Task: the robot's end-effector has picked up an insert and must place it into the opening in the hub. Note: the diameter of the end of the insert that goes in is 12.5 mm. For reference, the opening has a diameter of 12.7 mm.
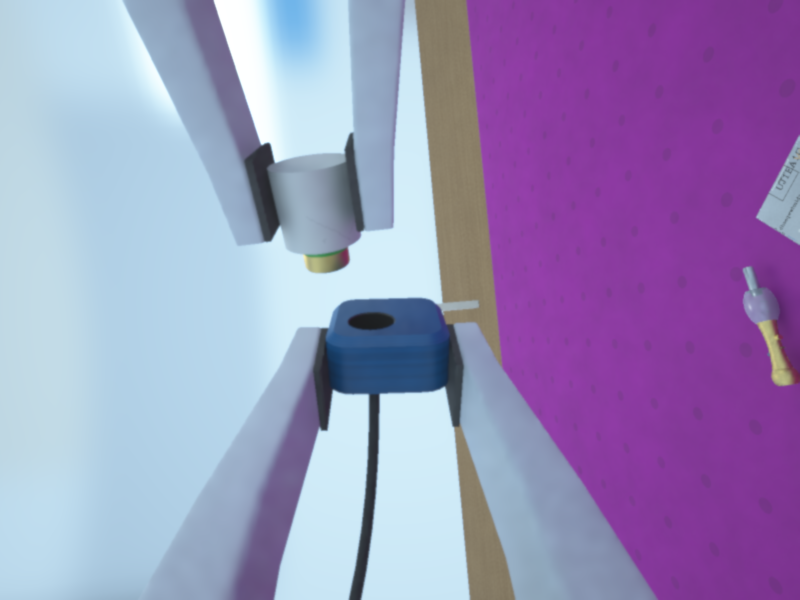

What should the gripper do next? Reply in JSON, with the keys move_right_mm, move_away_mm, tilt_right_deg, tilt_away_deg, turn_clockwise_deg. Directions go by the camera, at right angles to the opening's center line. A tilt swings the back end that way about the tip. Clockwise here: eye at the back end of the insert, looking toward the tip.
{"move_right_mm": 11.1, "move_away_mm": -4.8, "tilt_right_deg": 6, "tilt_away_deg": 8, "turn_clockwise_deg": 0}
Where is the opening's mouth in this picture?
x=371, y=320
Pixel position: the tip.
x=328, y=264
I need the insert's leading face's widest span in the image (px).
43 px
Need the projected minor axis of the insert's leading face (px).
17 px
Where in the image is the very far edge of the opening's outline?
x=370, y=312
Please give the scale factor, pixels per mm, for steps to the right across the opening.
3.6
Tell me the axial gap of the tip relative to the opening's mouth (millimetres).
15.5 mm
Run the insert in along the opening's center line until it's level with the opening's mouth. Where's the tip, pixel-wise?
x=331, y=316
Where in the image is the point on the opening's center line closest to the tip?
x=369, y=267
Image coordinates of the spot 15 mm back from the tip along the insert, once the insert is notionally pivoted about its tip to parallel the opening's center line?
x=324, y=209
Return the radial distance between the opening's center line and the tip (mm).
12.1 mm
